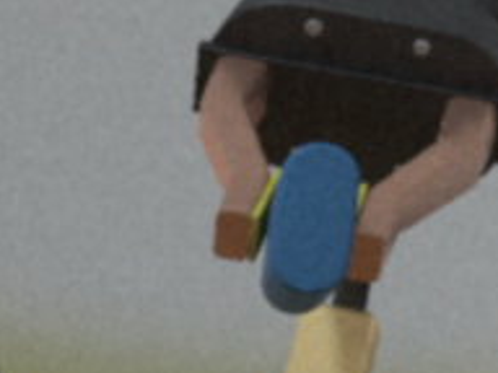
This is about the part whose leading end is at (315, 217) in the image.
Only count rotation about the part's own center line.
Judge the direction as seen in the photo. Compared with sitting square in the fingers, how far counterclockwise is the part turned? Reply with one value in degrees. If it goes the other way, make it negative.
4
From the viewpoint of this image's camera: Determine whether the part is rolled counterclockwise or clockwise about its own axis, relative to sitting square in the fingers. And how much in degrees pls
4 degrees counterclockwise
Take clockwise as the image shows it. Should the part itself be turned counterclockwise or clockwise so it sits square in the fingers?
Clockwise
